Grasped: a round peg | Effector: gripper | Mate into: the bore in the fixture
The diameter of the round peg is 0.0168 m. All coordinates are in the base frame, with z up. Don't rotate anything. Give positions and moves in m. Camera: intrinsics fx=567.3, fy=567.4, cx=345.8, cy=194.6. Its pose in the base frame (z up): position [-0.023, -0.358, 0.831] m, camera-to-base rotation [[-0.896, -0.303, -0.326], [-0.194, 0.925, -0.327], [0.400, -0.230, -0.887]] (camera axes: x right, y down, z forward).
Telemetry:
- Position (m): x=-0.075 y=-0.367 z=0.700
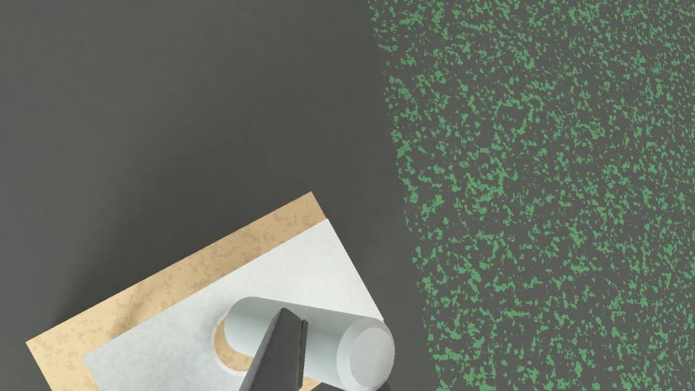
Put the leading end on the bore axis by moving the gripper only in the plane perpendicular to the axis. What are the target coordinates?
x=-0.078 y=-0.363 z=0.700
